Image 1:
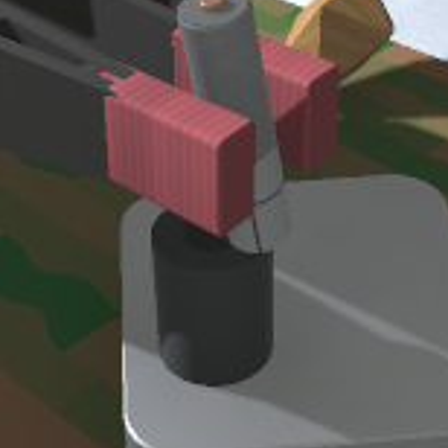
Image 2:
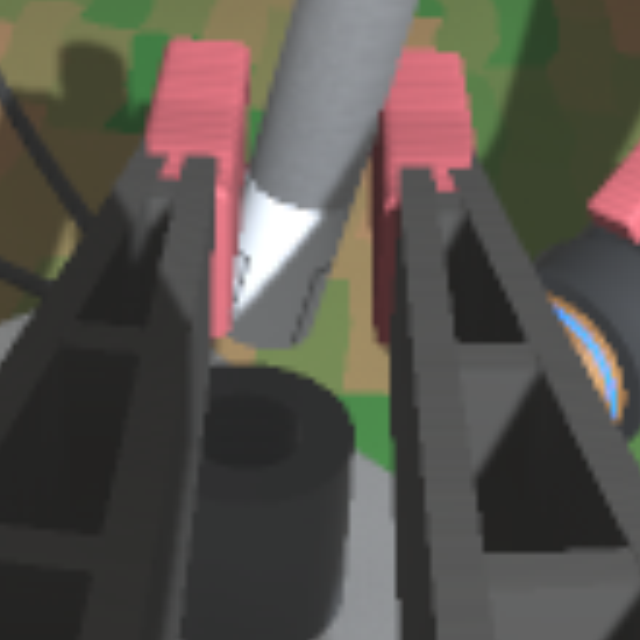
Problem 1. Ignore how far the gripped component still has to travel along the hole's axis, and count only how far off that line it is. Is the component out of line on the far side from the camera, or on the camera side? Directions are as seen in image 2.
On the far side from the camera, 11.1 mm.

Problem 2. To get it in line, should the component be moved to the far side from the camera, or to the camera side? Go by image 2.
To the camera side, 11.1 mm.

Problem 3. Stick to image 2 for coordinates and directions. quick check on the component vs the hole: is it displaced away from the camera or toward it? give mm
away from the camera, 11.1 mm

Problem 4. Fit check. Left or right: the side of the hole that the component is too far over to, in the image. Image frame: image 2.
Right

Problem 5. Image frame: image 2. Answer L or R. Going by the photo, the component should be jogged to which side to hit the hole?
L

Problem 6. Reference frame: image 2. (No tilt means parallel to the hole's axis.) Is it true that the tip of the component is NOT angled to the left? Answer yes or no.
no

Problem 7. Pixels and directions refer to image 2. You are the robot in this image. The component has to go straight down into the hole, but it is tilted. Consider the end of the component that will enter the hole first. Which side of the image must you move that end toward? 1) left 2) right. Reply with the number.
2

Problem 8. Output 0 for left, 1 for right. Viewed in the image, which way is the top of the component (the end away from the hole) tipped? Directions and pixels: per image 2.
1
